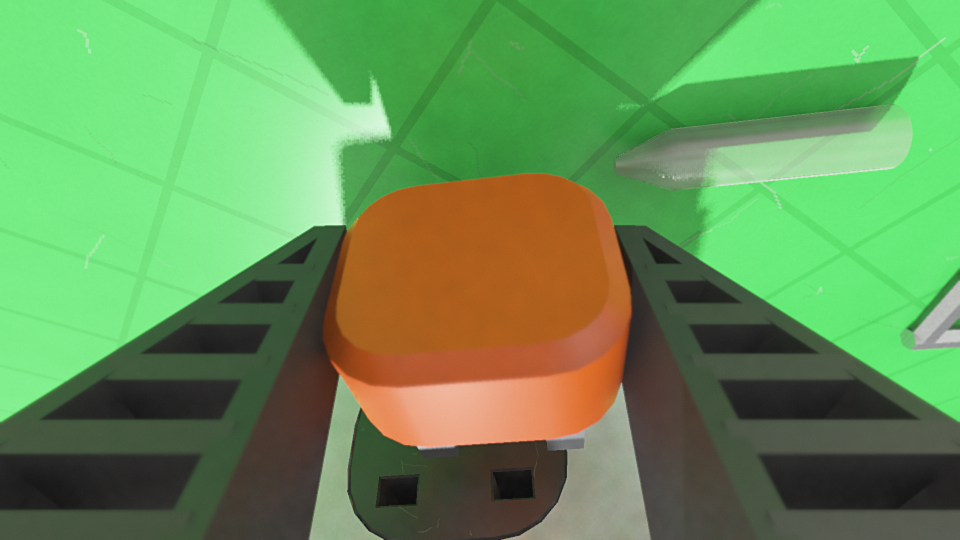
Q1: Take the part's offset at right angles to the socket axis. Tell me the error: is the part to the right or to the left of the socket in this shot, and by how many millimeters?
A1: To the right, 11.0 millimeters
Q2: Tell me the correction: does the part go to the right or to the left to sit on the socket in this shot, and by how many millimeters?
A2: To the left, 11.0 millimeters
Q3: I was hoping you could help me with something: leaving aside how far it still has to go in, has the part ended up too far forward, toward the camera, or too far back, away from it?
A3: back
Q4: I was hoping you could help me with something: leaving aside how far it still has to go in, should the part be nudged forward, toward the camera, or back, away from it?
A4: forward
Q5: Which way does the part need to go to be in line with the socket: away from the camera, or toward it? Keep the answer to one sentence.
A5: It needs to go toward the camera.
